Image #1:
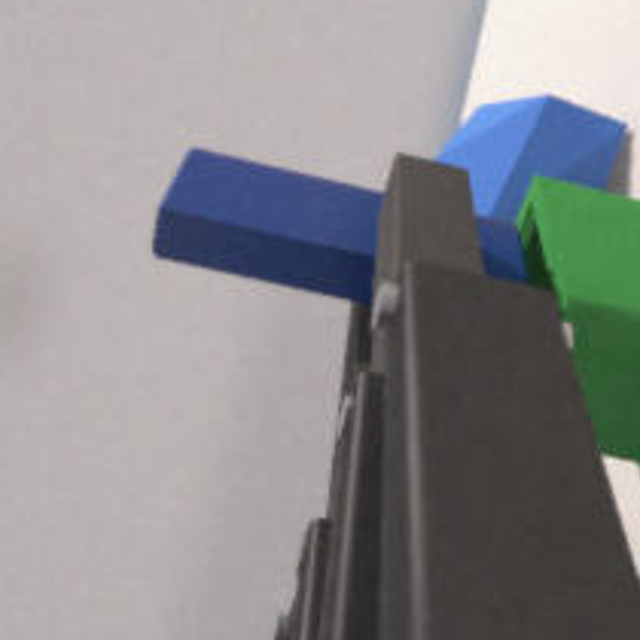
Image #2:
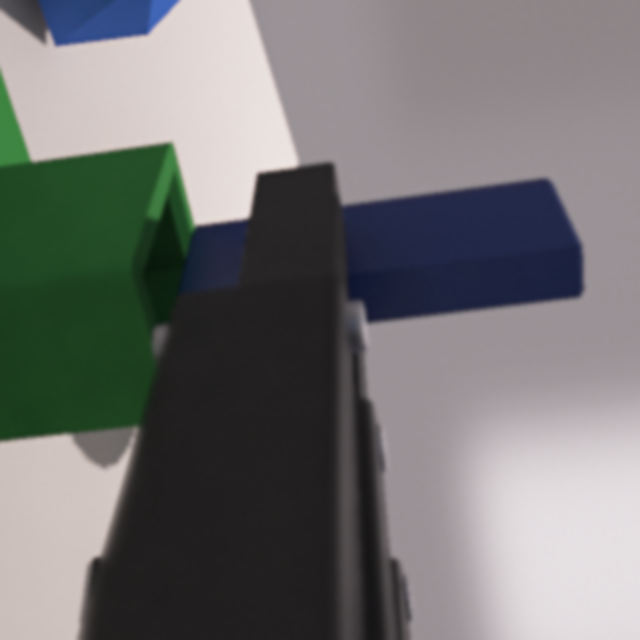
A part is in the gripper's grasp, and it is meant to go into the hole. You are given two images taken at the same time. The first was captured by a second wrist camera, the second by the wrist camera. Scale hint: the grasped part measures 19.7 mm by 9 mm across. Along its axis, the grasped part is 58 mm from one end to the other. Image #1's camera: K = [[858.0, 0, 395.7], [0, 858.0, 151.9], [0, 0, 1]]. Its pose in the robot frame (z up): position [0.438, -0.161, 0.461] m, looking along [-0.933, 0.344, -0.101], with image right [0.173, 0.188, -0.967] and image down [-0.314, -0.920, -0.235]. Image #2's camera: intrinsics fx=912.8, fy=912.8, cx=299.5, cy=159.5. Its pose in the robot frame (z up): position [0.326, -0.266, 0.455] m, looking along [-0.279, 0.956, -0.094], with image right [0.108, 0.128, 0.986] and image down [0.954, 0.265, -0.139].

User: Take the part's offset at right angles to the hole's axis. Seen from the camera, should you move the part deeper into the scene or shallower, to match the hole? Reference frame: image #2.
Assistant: Shallower
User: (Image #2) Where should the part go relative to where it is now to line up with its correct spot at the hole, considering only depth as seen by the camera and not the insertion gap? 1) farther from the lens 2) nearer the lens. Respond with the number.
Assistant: 2
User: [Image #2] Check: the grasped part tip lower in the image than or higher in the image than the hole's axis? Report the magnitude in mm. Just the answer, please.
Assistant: 2.0 mm lower
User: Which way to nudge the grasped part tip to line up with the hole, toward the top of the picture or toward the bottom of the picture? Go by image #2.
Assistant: up
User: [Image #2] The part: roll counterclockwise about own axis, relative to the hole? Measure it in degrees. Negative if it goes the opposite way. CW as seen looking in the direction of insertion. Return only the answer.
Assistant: 0
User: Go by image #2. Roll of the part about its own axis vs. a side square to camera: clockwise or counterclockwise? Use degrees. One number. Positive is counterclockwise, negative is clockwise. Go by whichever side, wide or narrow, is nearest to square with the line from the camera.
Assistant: +34
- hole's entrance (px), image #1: (522, 295)
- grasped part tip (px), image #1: (518, 278)
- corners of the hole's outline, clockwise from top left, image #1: (528, 213), (550, 307), (515, 388), (500, 286)
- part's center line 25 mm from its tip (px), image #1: (371, 245)
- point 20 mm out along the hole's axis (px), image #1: (406, 269)
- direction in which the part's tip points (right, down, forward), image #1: [0.97, 0.23, 0.10]
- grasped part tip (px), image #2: (189, 282)
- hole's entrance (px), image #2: (175, 271)
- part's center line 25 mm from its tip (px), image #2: (349, 262)
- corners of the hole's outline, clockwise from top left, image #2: (175, 183), (197, 266), (174, 370), (147, 278)
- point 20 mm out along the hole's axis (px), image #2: (303, 254)
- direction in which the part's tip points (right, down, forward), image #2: [-0.99, 0.14, 0.09]
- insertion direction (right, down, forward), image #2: [-0.99, 0.14, 0.09]
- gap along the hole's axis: 1.6 mm
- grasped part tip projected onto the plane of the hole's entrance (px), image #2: (179, 284)
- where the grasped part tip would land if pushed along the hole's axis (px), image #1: (527, 280)
